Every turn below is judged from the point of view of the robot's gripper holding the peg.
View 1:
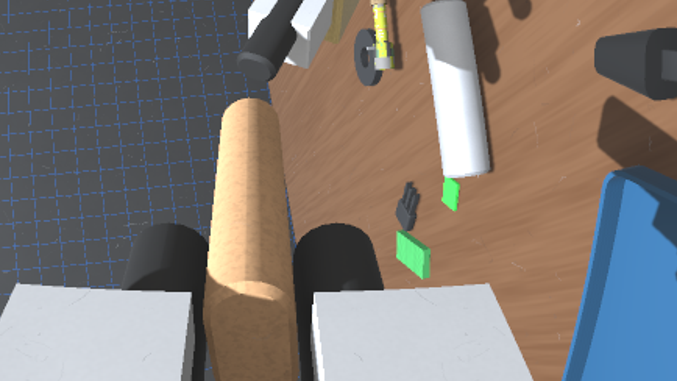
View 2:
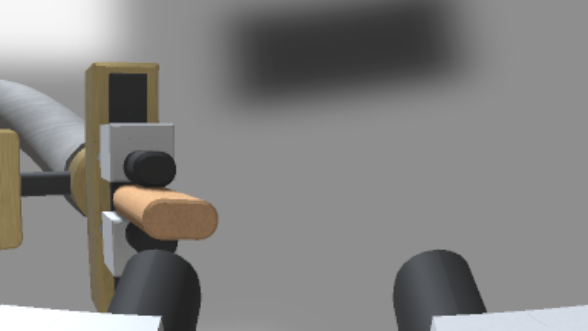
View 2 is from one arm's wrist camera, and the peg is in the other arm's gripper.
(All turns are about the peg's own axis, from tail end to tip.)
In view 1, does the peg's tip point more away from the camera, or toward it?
away

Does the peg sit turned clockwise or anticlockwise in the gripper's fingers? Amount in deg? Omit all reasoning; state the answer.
anticlockwise, 5 degrees
